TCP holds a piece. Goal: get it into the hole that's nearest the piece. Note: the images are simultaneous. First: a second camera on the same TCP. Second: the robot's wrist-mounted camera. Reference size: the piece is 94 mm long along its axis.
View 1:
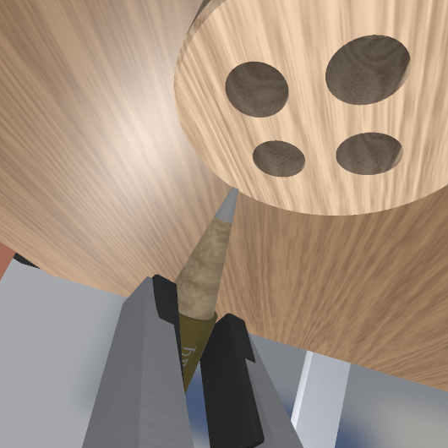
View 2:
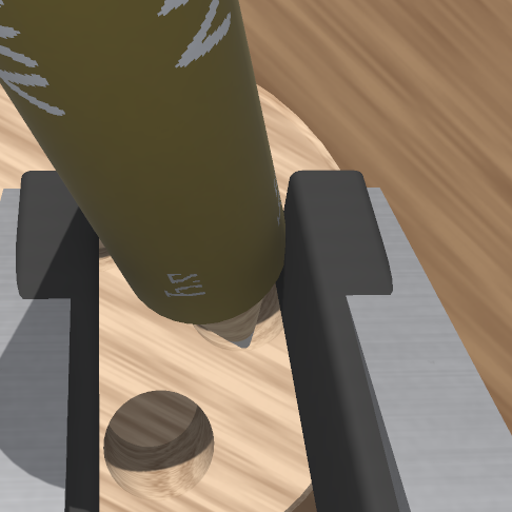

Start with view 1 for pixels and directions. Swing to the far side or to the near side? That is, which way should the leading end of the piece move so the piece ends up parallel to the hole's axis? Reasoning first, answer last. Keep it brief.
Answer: If it were straight, the piece would be seen about 56° from end-on
It's seen about 90° from end-on
Its back end leans 90 - 56 = 34° to the far side, so its leading end points to the near side
Final answer: Far side
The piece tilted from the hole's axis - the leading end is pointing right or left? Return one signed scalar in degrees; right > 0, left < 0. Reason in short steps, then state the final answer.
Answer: Leading end at (235, 187)
30 mm back along its center line: (190, 302)
If it were straight, that would be at (192, 309)
The difference has a component of 2.8 px left
At about 4.4 px/mm, that's 2.8 / 4.4 = 0.6 mm
Its back end leans asin(0.6 / 30) = 1° that way, so its leading end points right
Final answer: 1
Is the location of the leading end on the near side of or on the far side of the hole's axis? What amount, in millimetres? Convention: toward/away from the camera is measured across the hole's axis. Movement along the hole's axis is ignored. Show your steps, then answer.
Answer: View 1: leading end at (235, 187), hole at (256, 91)
View 2: leading end at (243, 341), hole at (240, 296)
Let g be the gap along the axis, d the offset away from view 1's camera, and s the offset to the right in view 1
s ≈ 3.2 mm
In view 1 it looks 19.3 mm out along the axis: 0.68 g + 0.74 d - 0.02 s = 19.3
In view 2 it looks 4.4 mm out along the axis: 0.24 g - 0.96 d - 0.14 s = 4.4
Solving: g = 26.7 mm, d = 1.6 mm
Final answer: 1.6 mm to the far side
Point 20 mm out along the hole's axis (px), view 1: (232, 155)
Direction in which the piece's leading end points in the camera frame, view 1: [0.34, -0.90, -0.28]
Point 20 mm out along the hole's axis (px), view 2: (264, 328)
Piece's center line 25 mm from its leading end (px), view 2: (212, 265)
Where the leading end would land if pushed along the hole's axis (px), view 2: (215, 296)
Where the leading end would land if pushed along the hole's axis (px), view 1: (266, 101)
